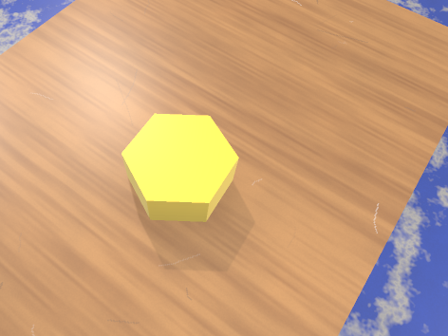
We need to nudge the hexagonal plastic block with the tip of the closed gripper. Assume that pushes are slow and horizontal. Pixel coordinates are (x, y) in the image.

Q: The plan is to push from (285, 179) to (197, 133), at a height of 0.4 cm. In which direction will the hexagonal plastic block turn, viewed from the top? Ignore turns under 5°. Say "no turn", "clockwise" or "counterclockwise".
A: counterclockwise

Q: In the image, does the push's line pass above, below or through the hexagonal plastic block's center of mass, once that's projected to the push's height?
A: Above it

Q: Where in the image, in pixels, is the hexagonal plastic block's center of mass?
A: (180, 167)

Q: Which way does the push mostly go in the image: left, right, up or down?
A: left
